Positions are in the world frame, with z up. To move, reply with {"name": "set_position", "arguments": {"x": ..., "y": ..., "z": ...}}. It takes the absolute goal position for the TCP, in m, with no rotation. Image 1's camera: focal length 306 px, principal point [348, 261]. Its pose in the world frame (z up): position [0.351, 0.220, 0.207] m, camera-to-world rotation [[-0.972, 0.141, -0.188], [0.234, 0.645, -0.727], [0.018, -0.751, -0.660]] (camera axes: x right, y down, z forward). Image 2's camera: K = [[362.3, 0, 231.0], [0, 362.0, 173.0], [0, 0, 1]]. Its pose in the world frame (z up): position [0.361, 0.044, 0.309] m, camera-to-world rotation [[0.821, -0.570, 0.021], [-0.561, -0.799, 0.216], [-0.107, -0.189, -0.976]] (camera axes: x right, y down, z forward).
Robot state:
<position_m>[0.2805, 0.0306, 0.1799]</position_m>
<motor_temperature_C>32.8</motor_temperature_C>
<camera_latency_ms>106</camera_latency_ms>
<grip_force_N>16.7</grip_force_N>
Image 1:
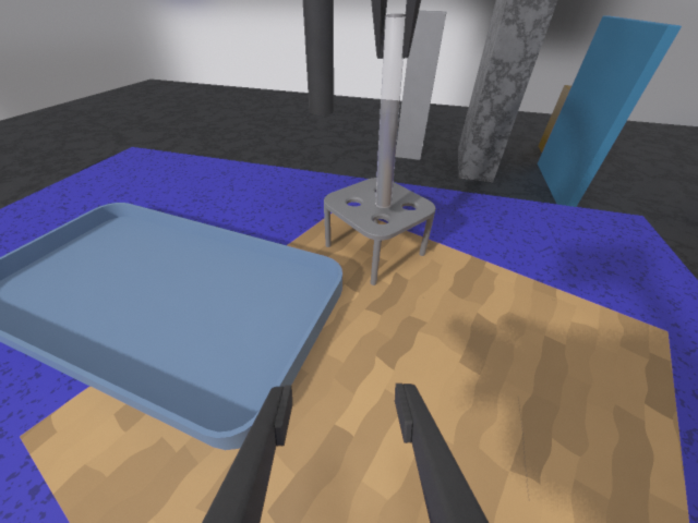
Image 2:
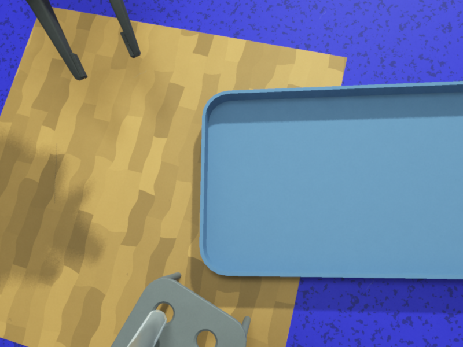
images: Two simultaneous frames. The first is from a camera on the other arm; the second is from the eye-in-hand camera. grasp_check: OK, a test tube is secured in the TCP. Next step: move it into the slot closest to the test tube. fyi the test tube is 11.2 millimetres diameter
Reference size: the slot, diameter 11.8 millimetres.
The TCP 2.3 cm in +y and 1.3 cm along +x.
{"name": "set_position", "arguments": {"x": 0.2935, "y": 0.0536, "z": 0.1799}}

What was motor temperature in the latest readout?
32.8 C
